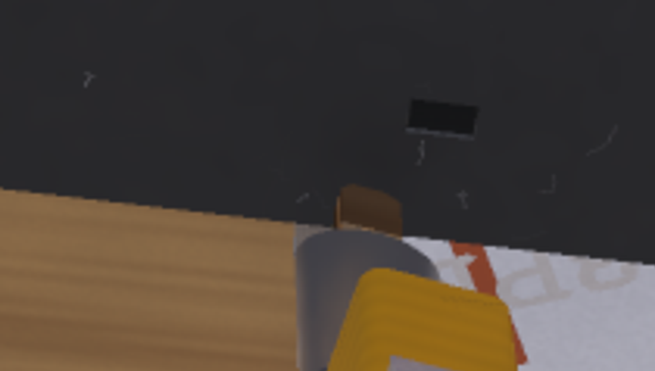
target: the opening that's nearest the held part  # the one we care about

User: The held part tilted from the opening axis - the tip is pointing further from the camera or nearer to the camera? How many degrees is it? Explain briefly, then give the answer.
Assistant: If it were straight, the held part would be seen about 42° from end-on
It's seen about 28° from end-on
Its tail end leans 42 - 28 = 14° nearer to the camera, so its tip points further from the camera
So: further, 14°
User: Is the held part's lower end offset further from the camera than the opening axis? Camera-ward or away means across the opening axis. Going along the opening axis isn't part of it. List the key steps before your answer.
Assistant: Tip at x=366, y=195, opening at x=442, y=119
Gap along the axis ≈ 1.6 mm
Pushed straight in, it lands at x=367, y=179
Its miss has a component of 61.7 px further from the camera
Scale that way ≈ 11.81 px/mm
Offset = 61.7 / 11.81 = 5.2 mm
So: yes
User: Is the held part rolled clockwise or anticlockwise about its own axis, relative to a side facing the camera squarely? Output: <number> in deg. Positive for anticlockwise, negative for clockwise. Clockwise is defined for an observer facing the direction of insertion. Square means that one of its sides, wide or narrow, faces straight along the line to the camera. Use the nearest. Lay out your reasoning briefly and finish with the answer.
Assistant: Across its tip, its midline runs from x=350, y=191 to x=382, y=200
Square to the camera, that would run from x=350, y=196 to x=383, y=195
So it's rolled about 18° clockwise
So: -18
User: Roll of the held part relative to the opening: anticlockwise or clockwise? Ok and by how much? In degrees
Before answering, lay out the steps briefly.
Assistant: Across its tip, its midline runs from x=350, y=191 to x=382, y=200
Matched to the opening, that would run from x=350, y=193 to x=382, y=197
So it's rolled about 9° clockwise
So: clockwise, 9°
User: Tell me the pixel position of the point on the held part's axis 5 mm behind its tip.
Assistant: x=367, y=232
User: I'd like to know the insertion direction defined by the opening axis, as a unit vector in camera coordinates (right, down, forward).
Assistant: [0.03, -0.76, 0.65]
